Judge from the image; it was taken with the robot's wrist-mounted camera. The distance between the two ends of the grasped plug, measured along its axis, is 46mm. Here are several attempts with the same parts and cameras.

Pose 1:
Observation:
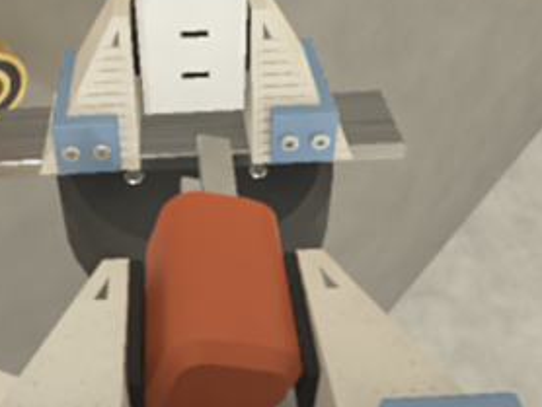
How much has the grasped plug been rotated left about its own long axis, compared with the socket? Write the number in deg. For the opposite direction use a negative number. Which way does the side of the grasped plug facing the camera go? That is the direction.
-17

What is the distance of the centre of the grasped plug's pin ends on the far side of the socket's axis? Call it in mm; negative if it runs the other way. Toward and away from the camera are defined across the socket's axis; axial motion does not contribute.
2.7

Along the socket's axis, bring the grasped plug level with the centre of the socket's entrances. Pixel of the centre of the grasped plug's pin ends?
[195, 63]

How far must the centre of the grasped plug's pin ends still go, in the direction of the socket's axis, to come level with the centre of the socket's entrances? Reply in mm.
30.1 mm

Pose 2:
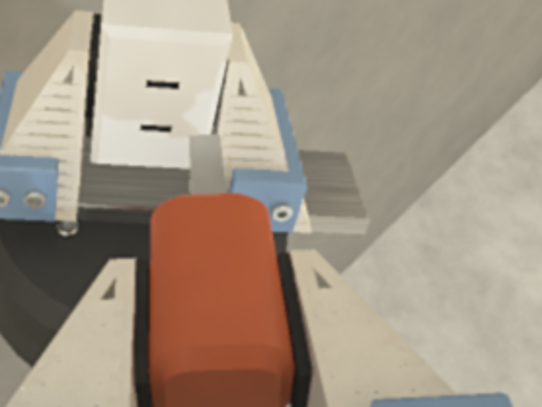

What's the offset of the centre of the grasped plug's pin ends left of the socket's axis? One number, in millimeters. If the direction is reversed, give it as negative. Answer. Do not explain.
-8.7

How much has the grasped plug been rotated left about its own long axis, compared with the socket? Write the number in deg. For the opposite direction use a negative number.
9

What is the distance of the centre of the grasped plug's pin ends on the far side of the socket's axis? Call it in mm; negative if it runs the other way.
7.0

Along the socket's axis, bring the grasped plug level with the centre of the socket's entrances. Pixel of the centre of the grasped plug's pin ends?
[202, 128]

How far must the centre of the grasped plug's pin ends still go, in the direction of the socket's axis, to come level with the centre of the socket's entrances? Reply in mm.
8.1 mm

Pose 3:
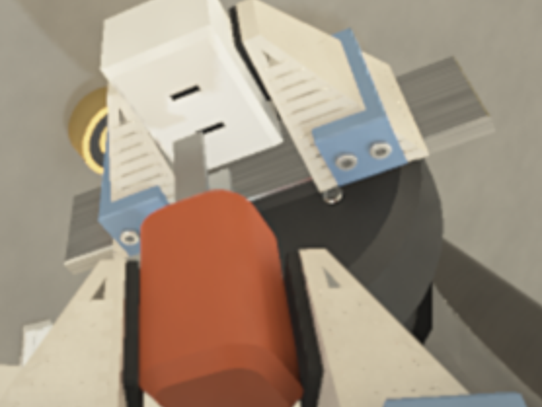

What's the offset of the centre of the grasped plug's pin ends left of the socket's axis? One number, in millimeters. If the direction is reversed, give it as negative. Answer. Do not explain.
0.0

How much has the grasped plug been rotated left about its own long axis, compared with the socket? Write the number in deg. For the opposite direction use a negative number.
0

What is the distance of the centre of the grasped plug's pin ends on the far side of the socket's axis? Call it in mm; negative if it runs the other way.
0.0

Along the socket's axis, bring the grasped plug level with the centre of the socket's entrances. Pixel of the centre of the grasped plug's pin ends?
[198, 111]

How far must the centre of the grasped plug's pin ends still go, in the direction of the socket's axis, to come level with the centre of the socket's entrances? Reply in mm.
12.4 mm

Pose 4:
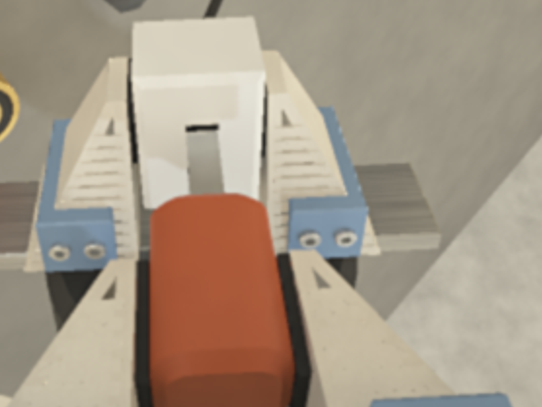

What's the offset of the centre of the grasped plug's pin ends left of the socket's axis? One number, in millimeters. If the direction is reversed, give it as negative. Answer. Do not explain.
0.2

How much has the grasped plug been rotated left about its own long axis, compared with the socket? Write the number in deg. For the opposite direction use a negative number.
0

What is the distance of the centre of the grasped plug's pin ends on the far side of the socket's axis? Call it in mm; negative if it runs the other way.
-0.1

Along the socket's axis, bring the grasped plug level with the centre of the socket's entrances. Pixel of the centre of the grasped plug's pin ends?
[201, 149]

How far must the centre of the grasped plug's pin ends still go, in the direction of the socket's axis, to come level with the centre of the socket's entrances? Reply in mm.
1.8 mm

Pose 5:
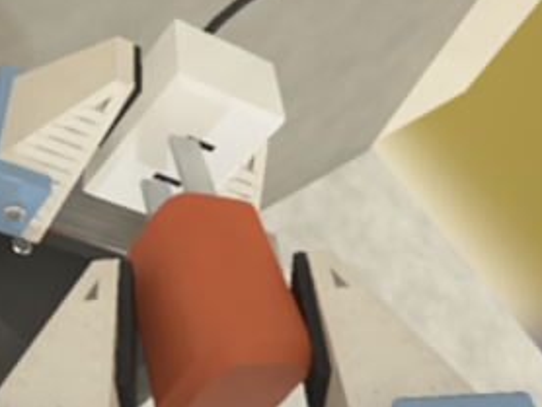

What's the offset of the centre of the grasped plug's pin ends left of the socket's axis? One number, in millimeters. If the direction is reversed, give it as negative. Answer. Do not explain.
3.2

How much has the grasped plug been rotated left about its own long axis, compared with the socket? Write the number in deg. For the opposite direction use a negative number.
4

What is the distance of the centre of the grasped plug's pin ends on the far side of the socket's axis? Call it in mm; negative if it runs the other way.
-3.3

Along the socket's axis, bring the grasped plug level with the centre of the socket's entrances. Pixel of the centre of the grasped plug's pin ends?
[167, 152]

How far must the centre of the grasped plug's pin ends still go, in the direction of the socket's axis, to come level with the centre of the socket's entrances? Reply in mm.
2.0 mm

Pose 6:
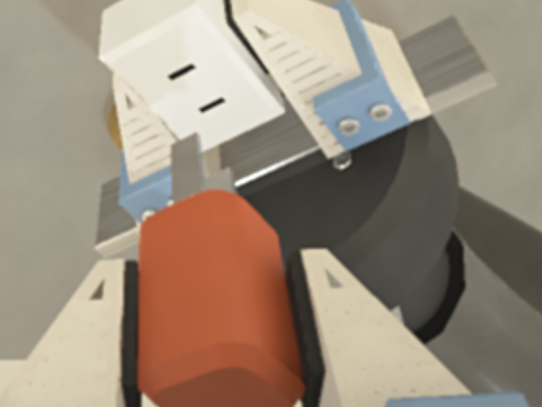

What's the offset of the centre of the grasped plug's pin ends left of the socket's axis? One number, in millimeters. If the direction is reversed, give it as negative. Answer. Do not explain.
0.2

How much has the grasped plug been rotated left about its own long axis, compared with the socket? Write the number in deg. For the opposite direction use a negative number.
0

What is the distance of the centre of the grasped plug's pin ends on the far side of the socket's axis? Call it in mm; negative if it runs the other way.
0.1

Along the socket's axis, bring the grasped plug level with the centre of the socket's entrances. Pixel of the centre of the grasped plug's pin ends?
[196, 89]

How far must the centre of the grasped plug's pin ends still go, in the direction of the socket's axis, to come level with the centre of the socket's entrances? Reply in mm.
19.5 mm

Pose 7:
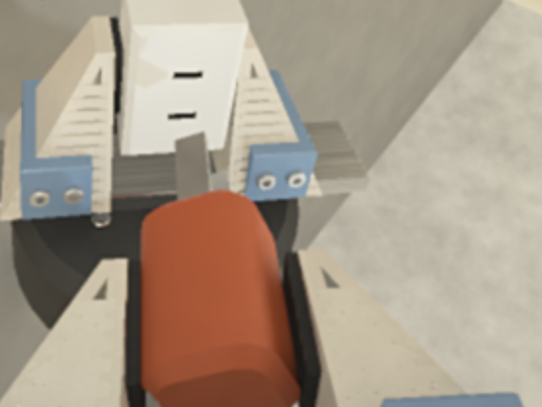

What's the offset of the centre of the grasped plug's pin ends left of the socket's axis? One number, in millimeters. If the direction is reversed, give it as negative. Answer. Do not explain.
-0.4

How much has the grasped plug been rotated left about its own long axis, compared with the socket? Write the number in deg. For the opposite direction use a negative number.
28

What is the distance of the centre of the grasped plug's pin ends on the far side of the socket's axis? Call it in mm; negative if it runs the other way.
-1.6

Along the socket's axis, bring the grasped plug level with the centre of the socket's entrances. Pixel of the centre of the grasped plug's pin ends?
[185, 90]

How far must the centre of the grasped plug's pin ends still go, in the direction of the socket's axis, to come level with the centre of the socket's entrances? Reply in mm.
19.0 mm

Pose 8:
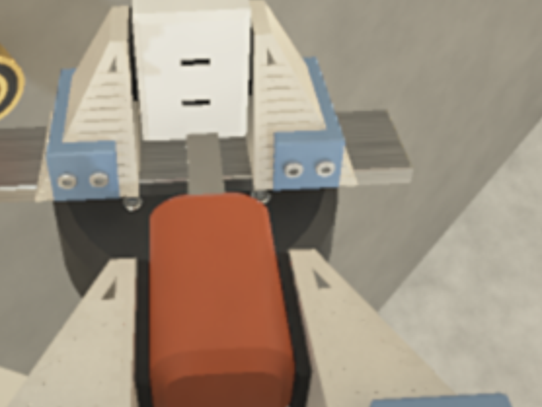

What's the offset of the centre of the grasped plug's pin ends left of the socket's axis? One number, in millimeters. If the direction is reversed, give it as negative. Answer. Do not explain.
0.0

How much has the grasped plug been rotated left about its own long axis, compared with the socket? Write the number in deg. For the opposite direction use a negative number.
0

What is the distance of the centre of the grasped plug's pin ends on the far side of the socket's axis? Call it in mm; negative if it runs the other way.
0.0

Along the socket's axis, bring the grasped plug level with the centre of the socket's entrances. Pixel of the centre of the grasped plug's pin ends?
[195, 83]

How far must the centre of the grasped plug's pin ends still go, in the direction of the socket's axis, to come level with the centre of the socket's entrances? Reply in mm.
21.4 mm
